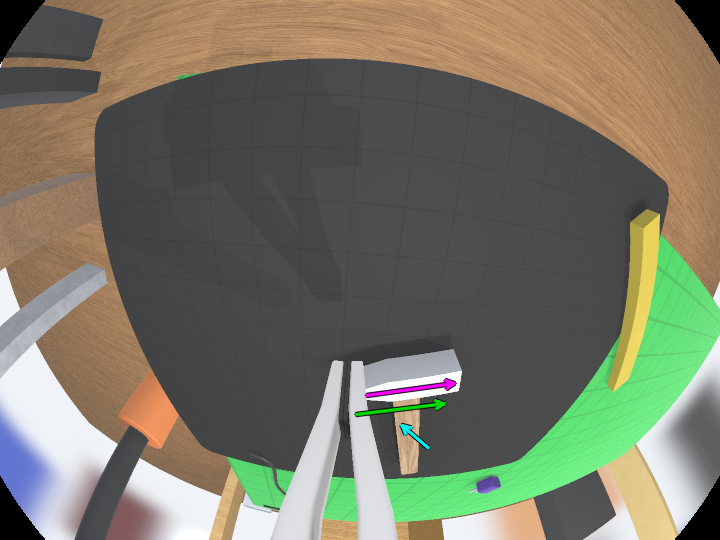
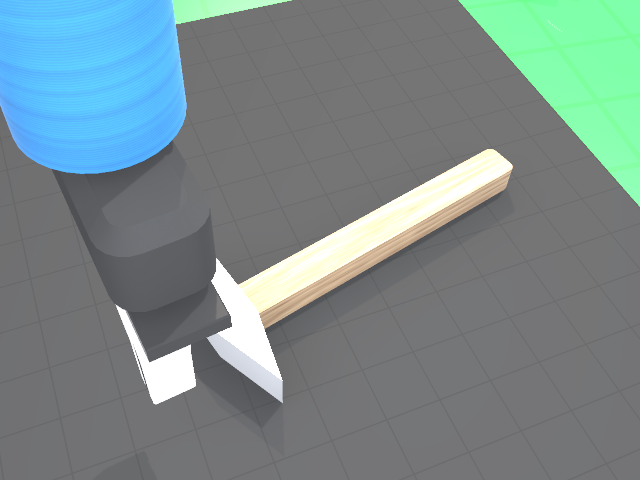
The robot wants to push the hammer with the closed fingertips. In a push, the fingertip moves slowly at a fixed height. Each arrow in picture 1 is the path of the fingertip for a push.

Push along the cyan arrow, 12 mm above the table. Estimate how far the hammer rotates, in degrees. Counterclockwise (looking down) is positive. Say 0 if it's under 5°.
-20
